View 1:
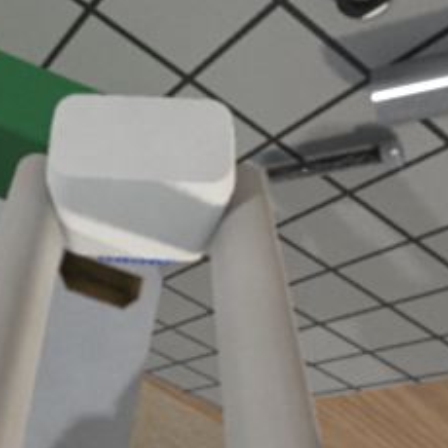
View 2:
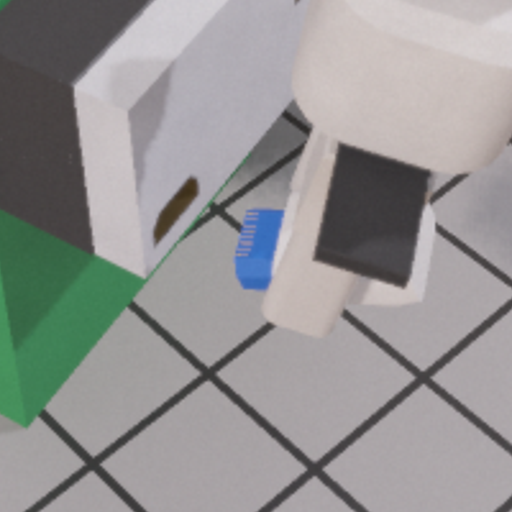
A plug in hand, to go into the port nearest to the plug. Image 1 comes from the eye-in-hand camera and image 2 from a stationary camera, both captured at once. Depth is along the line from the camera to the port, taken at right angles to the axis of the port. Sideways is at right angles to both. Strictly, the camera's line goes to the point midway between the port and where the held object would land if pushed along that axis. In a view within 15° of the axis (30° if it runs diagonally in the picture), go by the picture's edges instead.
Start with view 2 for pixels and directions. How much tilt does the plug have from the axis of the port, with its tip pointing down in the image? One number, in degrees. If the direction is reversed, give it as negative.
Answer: 21.7

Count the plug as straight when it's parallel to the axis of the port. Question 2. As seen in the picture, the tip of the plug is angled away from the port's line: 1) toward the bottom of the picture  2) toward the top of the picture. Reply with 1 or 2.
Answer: 1

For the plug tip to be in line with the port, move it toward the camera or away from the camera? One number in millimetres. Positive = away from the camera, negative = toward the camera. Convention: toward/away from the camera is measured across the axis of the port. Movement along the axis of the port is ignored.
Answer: 0.7

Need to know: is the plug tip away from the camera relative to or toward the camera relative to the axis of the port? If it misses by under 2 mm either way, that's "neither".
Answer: neither

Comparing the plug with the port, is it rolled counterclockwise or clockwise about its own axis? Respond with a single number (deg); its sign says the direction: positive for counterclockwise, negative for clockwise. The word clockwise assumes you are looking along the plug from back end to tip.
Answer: 10.9

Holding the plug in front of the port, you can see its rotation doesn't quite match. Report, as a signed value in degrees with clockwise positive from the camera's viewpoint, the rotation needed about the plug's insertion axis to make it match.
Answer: +10.9 degrees

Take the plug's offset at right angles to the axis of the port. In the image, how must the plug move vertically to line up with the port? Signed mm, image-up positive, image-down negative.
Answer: +1.0 mm
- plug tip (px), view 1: [135, 242]
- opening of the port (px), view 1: [99, 280]
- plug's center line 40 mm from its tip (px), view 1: [140, 163]
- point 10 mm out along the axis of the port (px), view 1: [112, 264]
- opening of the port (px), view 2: [175, 207]
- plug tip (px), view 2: [245, 244]
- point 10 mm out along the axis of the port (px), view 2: [206, 222]
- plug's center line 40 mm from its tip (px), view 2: [390, 248]
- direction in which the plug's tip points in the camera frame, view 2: [-0.90, 0.08, 0.42]
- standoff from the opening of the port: 23.0 mm
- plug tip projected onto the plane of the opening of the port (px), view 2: [173, 210]
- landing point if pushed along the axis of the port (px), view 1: [104, 282]

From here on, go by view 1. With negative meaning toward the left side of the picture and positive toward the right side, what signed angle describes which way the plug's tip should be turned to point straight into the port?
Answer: -19.3°

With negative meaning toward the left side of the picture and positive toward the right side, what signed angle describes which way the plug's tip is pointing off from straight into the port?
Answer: +19.3°
